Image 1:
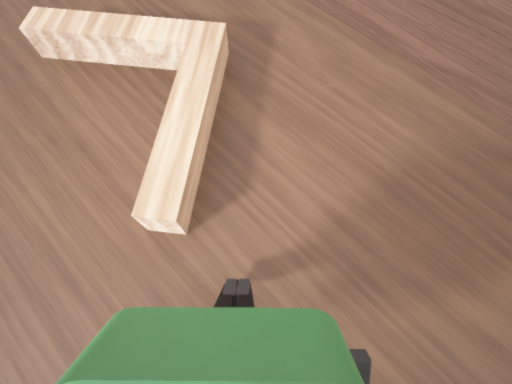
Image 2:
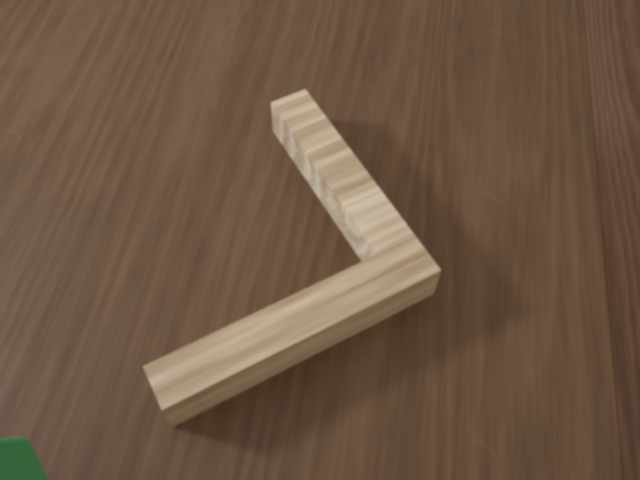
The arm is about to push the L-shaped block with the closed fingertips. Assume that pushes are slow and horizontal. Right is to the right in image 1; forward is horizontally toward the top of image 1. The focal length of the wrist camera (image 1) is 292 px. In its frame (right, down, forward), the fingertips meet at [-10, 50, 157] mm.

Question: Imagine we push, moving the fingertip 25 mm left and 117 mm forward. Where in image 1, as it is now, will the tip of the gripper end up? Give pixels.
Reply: [206, 110]

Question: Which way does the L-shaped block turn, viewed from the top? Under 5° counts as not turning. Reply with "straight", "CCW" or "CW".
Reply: straight
